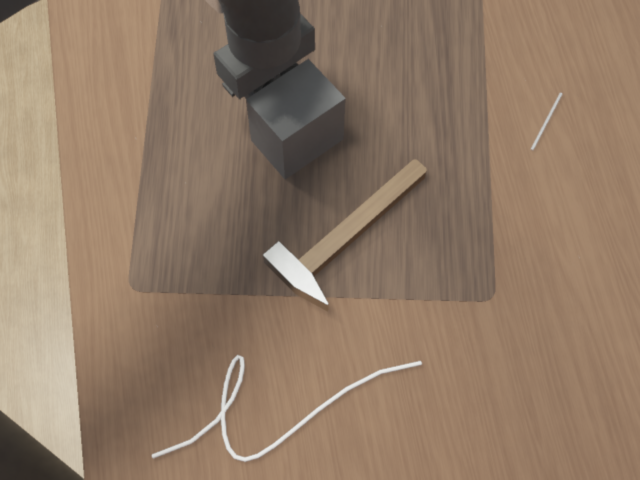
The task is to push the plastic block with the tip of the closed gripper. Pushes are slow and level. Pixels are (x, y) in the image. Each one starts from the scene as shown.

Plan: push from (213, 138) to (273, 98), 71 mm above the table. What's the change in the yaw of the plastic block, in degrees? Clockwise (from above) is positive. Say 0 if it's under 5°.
10

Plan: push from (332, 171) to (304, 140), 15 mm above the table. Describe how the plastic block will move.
It slides along with almost no turn.

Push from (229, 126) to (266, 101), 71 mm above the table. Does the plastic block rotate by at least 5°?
Yes.
